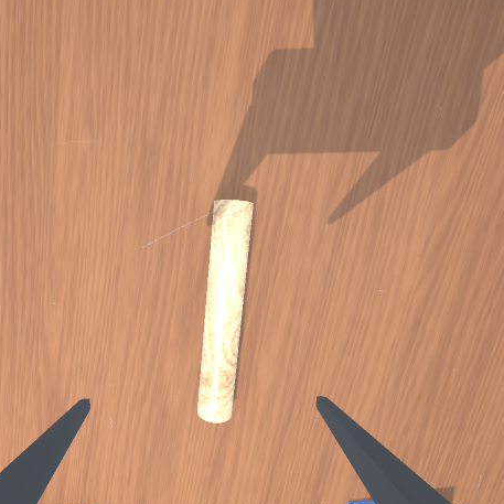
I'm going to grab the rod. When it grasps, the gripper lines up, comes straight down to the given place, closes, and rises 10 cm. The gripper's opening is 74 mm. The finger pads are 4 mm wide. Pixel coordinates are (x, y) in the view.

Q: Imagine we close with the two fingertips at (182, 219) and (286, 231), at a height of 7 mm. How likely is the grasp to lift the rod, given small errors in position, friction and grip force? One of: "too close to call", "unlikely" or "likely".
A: likely
